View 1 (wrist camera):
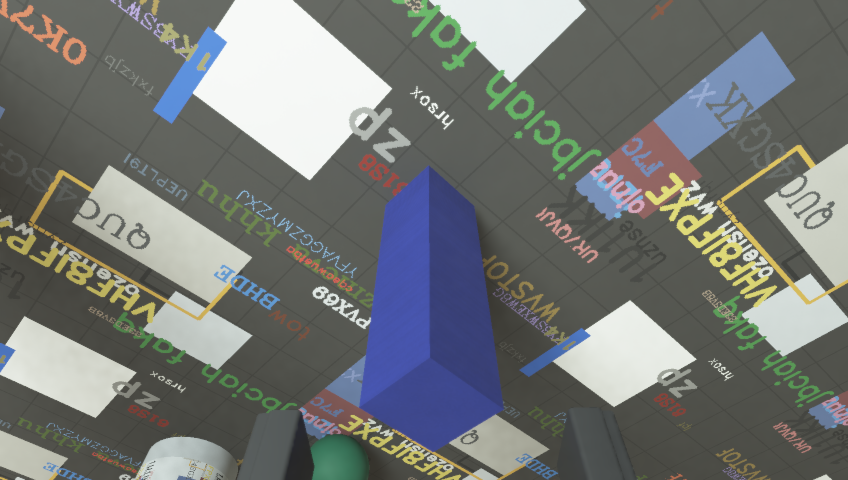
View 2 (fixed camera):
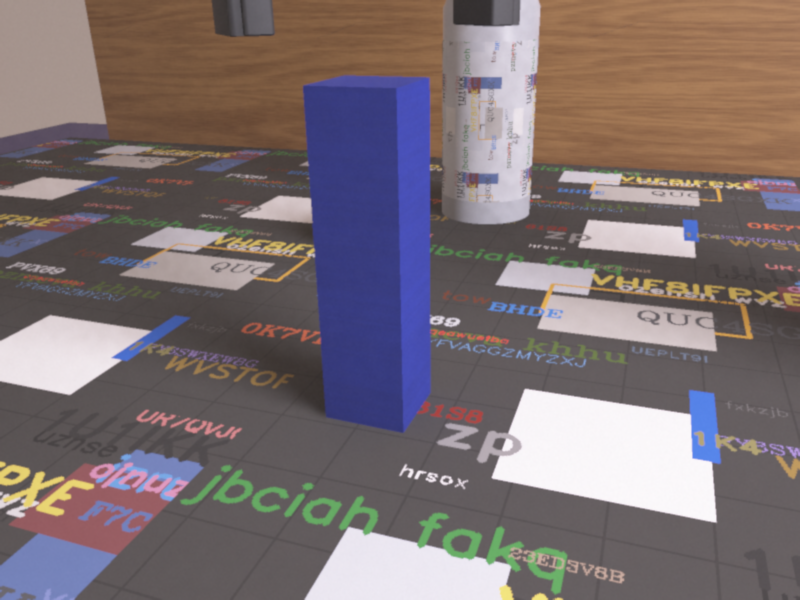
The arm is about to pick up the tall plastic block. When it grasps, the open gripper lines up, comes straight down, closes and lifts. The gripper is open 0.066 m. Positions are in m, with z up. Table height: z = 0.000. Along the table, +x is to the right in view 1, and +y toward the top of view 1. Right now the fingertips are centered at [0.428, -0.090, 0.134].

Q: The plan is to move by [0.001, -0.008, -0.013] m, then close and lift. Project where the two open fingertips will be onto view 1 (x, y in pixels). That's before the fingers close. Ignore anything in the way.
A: [324, 418] and [551, 416]

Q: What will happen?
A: The fingers miss it, and close on air.

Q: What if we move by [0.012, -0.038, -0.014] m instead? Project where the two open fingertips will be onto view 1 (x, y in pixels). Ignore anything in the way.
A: [367, 475] and [571, 473]

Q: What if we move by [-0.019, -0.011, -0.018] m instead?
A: [262, 408] and [480, 406]
